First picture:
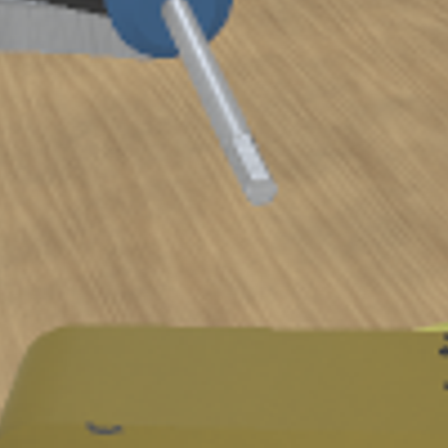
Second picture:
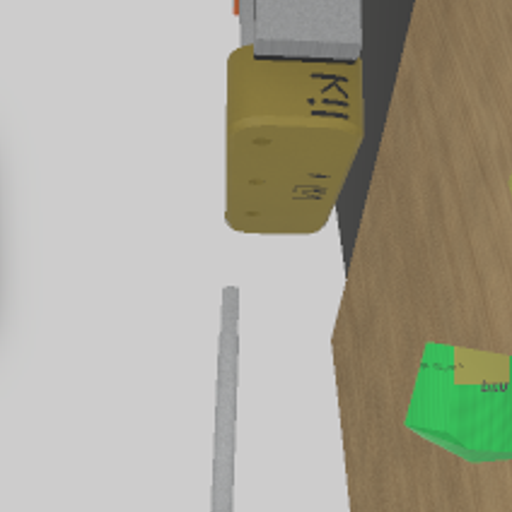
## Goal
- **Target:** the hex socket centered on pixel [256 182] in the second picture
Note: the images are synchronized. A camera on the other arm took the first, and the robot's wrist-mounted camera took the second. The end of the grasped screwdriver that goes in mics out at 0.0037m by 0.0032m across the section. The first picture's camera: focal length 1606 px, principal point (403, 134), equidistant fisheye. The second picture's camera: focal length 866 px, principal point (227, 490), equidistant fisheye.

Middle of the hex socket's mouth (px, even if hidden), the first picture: (356, 378)
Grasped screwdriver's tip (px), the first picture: (261, 193)
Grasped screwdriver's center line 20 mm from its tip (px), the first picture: (221, 107)
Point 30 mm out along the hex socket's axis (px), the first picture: (369, 213)
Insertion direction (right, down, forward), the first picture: [-0.02, 0.47, -0.88]
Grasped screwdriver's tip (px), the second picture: (230, 290)
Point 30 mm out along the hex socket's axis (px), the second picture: (254, 322)
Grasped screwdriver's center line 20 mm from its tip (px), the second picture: (226, 385)
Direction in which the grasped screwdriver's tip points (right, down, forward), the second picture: [0.04, -0.95, 0.31]
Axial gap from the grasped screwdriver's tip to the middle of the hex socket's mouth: 26 mm
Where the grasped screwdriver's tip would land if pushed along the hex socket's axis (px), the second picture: (233, 163)
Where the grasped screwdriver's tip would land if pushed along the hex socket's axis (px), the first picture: (234, 333)
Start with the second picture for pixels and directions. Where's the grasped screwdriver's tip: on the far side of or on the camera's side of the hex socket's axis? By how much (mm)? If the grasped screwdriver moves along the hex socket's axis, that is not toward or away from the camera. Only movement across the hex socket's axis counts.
11 mm to the camera's side
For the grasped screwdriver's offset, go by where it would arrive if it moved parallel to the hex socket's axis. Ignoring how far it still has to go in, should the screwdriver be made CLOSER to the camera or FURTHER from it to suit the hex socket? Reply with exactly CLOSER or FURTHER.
FURTHER
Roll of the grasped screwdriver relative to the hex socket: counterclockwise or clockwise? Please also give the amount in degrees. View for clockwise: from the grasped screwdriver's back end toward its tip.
Unclear from this view: probably between 6 degrees clockwise and 26 degrees counterclockwise. A closer look or another angle would help.
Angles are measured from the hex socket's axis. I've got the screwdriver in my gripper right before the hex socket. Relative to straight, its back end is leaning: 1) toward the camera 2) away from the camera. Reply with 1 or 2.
1
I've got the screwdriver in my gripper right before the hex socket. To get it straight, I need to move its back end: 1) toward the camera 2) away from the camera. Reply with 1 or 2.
2
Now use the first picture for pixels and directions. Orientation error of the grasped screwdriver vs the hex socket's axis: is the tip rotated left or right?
Right
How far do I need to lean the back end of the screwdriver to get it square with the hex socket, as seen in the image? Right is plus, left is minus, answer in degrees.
19°
